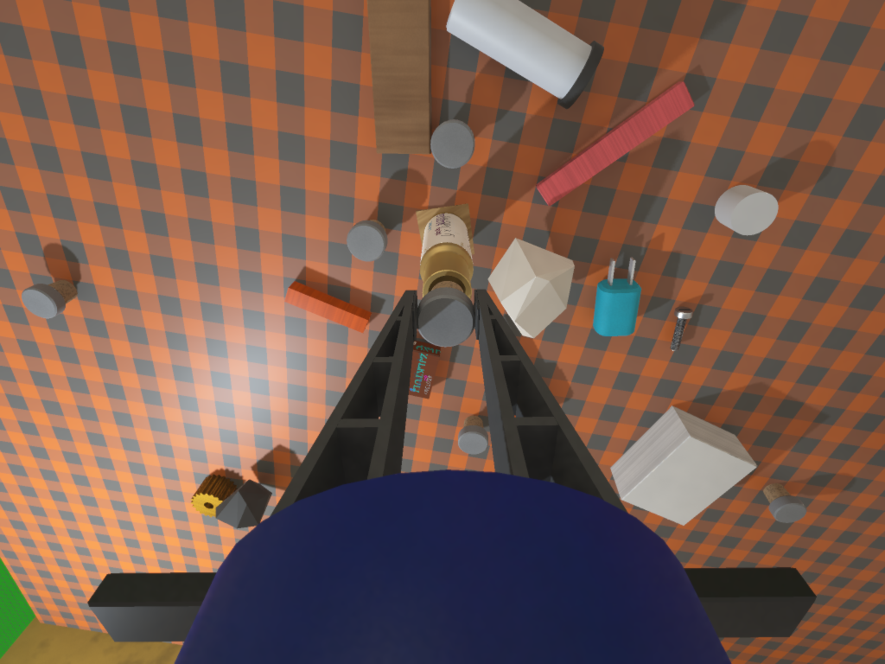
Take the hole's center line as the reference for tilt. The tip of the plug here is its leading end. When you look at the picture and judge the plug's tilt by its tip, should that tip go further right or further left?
The tip should go further left.
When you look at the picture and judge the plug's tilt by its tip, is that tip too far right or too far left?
The tip is too far right.
